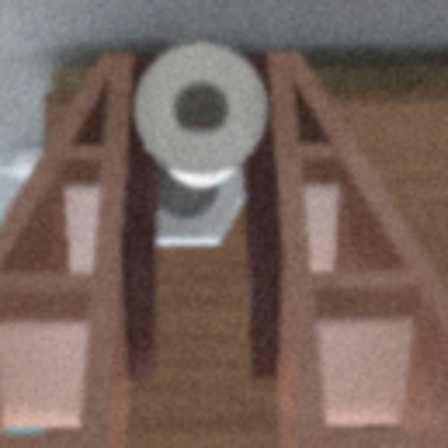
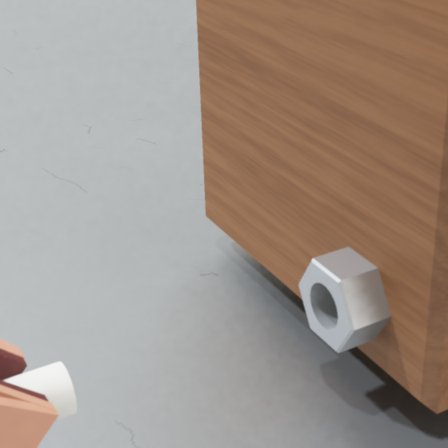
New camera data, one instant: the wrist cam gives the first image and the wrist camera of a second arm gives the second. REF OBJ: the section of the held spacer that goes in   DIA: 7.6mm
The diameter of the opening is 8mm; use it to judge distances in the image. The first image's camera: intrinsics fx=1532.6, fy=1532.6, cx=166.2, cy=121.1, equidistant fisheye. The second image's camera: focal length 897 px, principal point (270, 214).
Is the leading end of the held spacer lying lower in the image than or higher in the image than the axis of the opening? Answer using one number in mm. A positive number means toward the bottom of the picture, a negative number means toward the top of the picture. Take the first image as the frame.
0

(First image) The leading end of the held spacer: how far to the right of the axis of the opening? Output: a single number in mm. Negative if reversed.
2

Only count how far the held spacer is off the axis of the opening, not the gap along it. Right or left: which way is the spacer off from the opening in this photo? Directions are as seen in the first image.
It's off to the right.
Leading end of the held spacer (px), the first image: (201, 145)
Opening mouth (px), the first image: (185, 185)
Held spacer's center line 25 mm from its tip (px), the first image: (201, 109)
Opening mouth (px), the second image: (323, 306)
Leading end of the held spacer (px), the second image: (67, 387)
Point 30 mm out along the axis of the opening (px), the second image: (154, 365)
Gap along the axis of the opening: 43 mm
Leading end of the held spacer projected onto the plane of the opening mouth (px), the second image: (317, 300)
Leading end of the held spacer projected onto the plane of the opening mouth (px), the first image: (201, 185)

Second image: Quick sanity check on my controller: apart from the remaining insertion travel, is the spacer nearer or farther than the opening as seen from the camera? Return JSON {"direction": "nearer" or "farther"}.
{"direction": "farther"}

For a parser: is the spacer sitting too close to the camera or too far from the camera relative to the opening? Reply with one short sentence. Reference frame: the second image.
It is too far from the camera.
